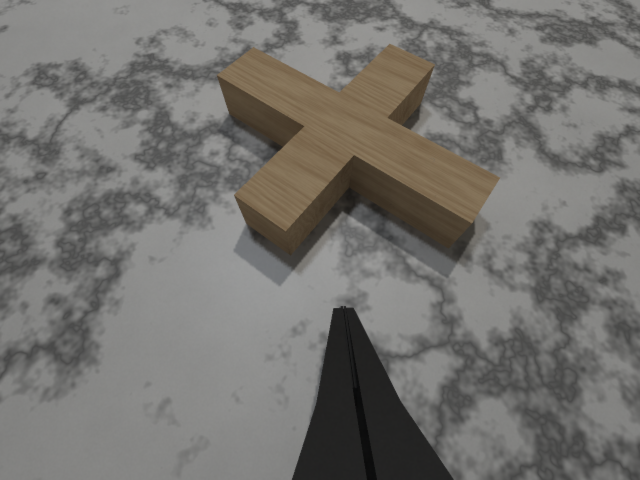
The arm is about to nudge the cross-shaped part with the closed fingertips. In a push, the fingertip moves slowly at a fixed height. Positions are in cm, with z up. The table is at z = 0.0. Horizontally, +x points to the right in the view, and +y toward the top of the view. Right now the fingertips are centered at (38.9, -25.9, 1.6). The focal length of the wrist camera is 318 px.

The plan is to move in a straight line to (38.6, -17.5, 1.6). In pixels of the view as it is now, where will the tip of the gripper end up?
(330, 143)

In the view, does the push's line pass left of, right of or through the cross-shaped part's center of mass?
Left of it

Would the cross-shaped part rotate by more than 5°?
Yes.

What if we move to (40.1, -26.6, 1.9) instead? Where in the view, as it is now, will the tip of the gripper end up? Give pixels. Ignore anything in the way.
(377, 333)
